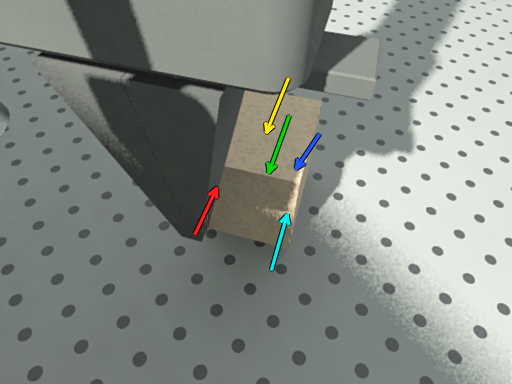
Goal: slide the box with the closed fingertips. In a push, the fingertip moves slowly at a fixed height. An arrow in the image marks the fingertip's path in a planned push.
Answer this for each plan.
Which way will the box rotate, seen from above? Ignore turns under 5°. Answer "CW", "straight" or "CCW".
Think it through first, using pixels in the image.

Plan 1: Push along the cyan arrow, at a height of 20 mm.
Center of mass: [262, 166]
Path: [271, 269] to [287, 215]
Looking along the push, its line passes 20 mm right of the center of mass.
Pushing on the right turns it counterclockwise.
Answer: CCW
